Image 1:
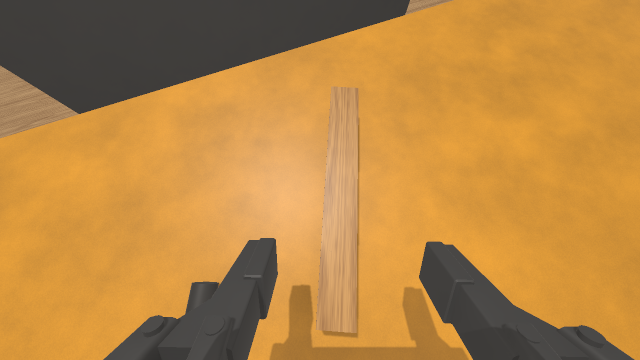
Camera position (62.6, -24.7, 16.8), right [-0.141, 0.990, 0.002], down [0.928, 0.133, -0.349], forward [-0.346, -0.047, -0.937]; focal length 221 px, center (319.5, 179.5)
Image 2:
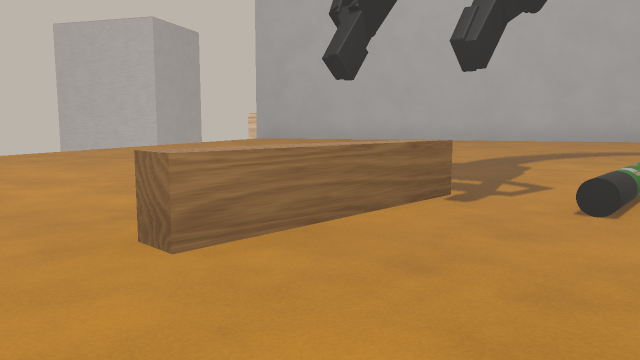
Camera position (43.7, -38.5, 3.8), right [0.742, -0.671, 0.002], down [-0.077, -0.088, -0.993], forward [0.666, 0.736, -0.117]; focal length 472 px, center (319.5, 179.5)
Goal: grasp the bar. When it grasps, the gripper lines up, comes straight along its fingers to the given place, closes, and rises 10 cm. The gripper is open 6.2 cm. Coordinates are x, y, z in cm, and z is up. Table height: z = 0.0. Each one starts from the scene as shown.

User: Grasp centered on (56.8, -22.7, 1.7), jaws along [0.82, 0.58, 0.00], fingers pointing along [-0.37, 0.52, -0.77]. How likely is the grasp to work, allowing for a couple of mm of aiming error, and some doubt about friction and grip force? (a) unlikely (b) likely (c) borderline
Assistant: a

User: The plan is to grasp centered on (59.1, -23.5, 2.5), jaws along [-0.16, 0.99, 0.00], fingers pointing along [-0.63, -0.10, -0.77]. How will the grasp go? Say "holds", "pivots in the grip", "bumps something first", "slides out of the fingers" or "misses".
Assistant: holds

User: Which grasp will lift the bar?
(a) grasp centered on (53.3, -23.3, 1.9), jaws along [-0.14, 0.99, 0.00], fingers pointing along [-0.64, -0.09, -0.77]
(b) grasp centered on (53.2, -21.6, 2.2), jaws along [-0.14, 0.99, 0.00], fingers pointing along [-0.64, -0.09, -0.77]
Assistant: (a)

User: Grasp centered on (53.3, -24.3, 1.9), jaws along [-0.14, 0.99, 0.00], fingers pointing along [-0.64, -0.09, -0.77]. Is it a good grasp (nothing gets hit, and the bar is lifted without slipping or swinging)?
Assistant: Yes.

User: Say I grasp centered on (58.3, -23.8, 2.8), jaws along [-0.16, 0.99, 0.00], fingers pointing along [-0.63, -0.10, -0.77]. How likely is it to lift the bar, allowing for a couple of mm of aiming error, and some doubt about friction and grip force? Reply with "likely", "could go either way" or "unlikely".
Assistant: likely

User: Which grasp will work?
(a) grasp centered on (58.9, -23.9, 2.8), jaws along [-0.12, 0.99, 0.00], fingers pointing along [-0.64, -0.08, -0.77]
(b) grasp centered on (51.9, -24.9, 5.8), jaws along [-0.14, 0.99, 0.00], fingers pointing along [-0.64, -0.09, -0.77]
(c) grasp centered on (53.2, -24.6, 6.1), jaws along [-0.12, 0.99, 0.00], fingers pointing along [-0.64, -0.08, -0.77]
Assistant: (a)

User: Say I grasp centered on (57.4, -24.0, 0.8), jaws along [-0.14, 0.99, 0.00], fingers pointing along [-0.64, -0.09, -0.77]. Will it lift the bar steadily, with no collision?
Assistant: Yes.
